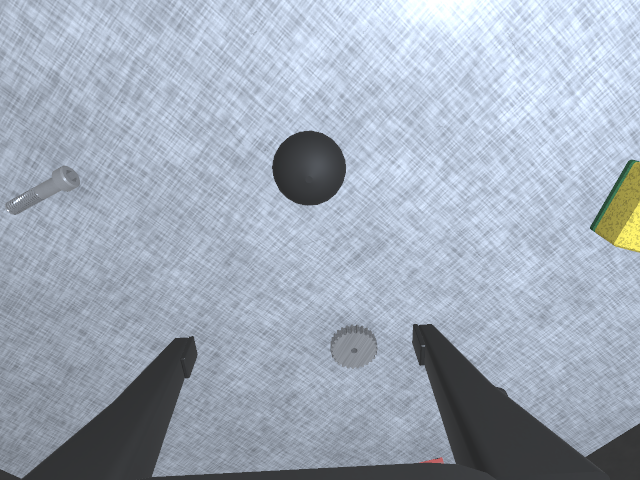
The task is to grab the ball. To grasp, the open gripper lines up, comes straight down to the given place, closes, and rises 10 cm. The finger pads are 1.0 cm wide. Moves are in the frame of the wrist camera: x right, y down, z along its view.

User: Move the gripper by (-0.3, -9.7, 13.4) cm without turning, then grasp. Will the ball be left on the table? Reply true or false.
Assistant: false
